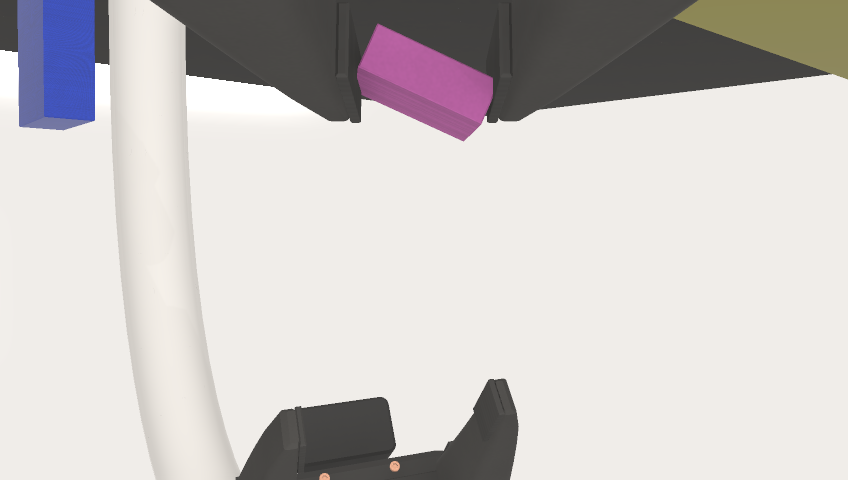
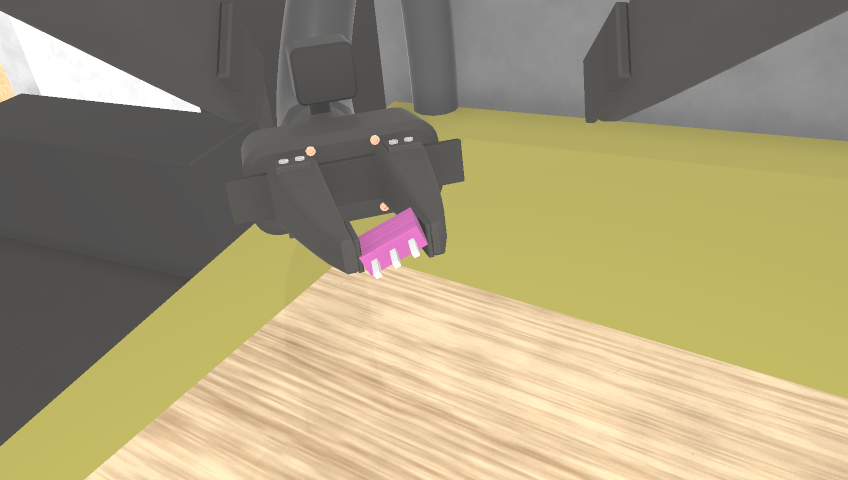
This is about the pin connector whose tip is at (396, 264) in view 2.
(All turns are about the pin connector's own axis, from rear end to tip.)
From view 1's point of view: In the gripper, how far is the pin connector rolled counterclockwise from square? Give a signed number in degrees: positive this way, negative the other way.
-23

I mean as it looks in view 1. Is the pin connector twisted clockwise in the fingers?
yes

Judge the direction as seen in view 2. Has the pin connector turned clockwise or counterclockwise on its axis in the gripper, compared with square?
counterclockwise
